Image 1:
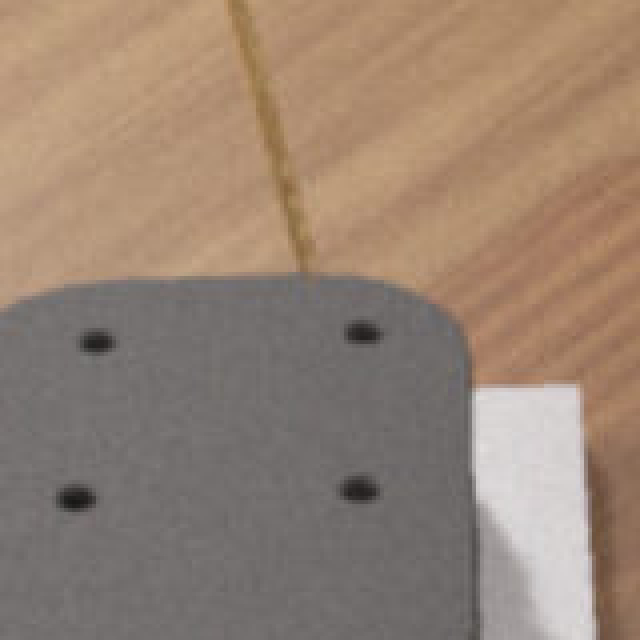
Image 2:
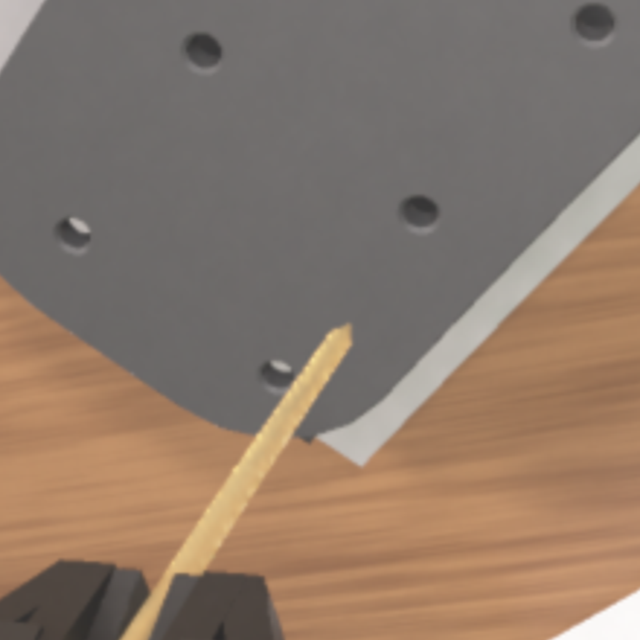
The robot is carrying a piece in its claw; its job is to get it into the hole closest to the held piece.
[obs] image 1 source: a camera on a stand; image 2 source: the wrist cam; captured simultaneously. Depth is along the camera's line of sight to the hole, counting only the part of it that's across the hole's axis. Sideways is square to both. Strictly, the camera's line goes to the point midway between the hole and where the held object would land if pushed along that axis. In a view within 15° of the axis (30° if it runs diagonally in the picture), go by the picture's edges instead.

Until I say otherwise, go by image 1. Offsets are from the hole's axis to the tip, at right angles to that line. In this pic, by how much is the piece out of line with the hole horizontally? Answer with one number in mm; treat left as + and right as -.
+4 mm
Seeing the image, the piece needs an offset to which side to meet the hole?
The right
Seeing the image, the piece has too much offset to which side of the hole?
The left
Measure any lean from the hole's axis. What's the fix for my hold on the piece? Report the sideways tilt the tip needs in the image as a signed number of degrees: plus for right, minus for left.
-9.9°
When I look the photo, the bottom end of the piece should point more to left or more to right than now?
left
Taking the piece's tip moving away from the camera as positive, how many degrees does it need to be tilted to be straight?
5.3°
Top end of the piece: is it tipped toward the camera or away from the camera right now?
away
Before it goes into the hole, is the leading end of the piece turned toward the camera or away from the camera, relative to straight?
toward
